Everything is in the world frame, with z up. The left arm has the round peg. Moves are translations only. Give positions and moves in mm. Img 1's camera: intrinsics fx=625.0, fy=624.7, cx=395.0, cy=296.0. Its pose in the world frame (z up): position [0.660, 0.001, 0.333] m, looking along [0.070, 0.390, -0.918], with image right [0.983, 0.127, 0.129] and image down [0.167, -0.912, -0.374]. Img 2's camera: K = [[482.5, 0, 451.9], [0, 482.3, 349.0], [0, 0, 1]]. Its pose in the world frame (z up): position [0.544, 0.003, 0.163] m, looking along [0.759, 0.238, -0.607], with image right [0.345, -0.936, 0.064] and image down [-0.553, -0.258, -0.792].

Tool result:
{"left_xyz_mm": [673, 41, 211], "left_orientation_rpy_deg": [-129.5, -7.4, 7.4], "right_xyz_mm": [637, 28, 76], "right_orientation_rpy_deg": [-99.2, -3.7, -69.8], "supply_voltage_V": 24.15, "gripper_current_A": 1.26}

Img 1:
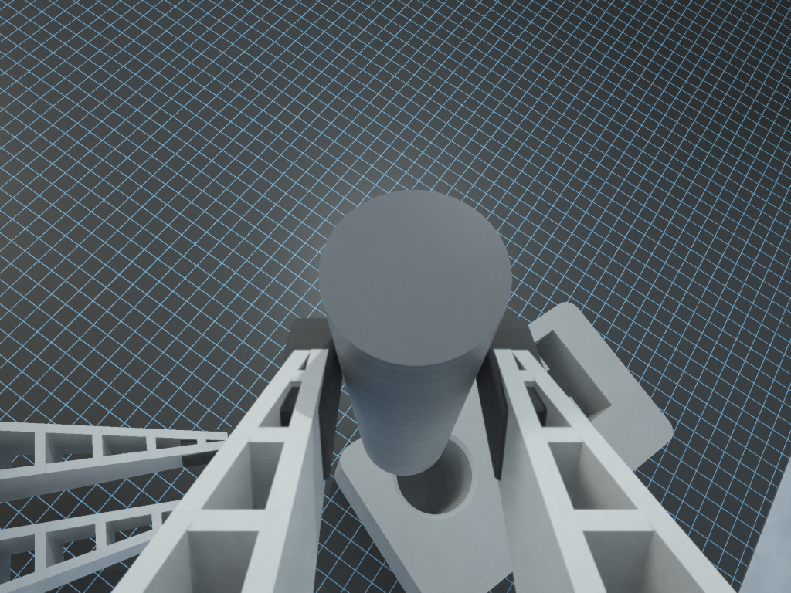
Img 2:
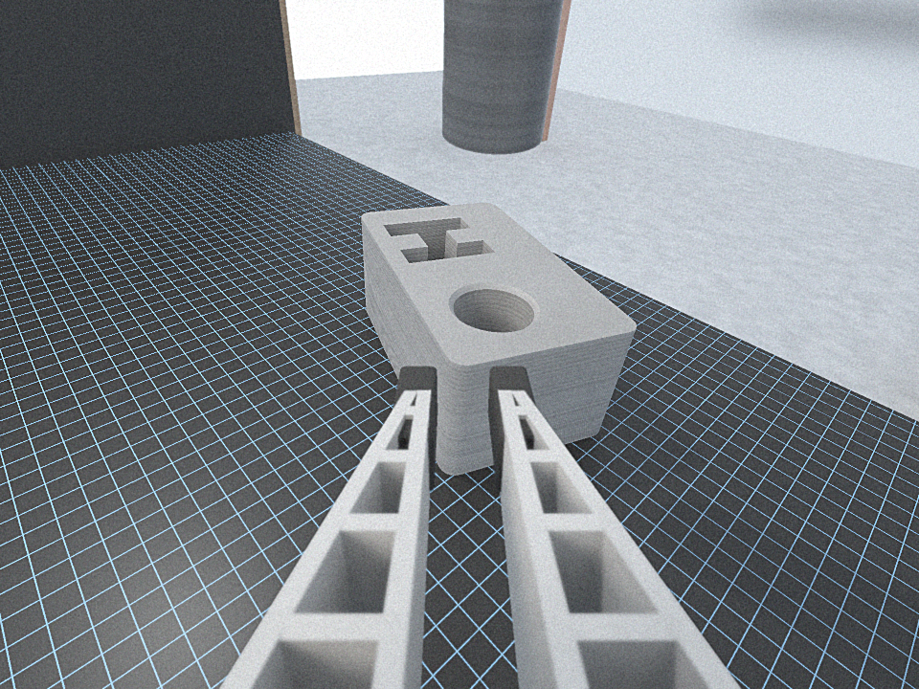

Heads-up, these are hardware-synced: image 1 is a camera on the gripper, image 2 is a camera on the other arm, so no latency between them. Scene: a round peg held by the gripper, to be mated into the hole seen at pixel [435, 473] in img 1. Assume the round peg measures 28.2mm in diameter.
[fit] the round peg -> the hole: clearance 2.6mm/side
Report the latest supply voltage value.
24.15 V
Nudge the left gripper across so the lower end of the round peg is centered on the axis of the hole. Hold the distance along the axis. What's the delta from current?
[24, -2, 0]
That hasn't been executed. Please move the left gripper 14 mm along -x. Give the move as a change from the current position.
[-14, 0, 0]
